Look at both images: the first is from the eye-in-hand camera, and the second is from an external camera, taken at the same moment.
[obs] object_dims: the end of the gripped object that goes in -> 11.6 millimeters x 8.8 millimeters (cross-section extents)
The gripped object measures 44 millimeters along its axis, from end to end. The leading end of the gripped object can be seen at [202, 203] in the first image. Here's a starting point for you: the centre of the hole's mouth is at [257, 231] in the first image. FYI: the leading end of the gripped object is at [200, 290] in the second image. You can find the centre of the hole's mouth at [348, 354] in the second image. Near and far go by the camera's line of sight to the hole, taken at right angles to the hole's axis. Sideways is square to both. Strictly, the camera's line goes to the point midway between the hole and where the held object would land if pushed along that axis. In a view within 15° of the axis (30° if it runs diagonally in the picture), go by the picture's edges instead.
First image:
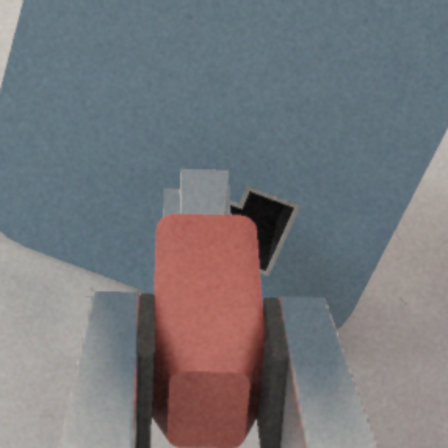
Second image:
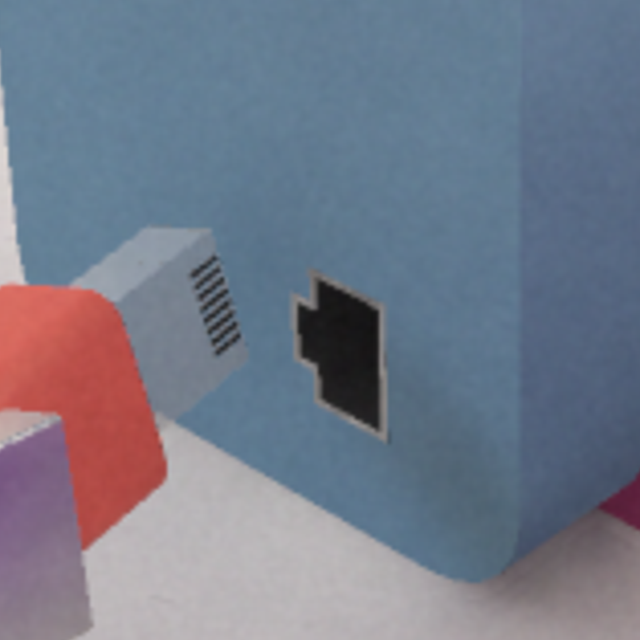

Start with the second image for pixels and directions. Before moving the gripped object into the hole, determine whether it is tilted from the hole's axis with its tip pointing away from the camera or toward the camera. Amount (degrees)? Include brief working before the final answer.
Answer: If it were straight, the gripped object would be seen about 56° from end-on
It's seen about 49° from end-on
Its rear end leans 56 - 49 = 7° toward the camera, so its tip points away from the camera
Answer: Away, 7°

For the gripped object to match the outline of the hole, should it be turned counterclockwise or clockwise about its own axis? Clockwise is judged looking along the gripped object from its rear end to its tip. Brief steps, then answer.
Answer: Across its tip, its midline runs from [180, 226] to [219, 354]
Matched to the hole, that would run from [196, 229] to [204, 350]
So it's rolled about 16° counterclockwise
Answer: Clockwise

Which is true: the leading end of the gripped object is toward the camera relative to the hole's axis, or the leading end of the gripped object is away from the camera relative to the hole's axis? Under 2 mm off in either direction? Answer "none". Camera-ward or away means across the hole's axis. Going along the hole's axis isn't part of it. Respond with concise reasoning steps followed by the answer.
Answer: The second image: tip at [200, 290], hole at [348, 354]
The first image: tip at [202, 203], hole at [257, 231]
Let g be the gap along the axis, d the offset away from the second image's camera, and s the offset downward in the second image
s ≈ -10.4 mm
In the second image it looks 7.5 mm out along the axis: 0.81 g + 0.58 d + 0.02 s = 7.5
In the first image it looks -8.6 mm across the axis (right is positive): -0.83 d + 0.56 s = -8.6
Solving: g = 7.1 mm, d = 3.3 mm
Answer: Away

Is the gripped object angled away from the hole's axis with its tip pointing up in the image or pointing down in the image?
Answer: Up

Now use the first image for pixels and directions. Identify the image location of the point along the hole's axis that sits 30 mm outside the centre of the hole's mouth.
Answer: [228, 349]

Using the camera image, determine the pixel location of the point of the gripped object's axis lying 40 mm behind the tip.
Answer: [207, 390]

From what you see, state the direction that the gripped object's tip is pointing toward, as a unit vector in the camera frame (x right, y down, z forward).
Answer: [0.03, -0.65, 0.76]

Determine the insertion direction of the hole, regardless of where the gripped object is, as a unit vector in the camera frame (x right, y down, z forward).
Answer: [0.20, -0.60, 0.78]

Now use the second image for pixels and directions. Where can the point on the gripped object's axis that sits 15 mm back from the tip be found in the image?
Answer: [85, 382]

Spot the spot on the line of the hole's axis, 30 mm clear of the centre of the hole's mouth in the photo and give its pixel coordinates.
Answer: [67, 524]

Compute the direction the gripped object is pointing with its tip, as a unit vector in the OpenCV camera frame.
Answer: [0.58, -0.44, 0.69]

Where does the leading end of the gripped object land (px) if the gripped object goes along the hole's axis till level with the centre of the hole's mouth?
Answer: [263, 255]

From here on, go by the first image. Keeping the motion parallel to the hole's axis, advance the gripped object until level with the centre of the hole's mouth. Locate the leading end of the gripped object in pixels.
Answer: [210, 179]

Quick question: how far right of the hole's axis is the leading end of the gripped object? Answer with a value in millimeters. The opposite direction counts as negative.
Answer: -8.9

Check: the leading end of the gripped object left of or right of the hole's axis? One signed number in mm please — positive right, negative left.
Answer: -8.9

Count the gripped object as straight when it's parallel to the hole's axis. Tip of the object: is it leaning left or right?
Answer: Left.

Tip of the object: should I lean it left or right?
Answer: Right.
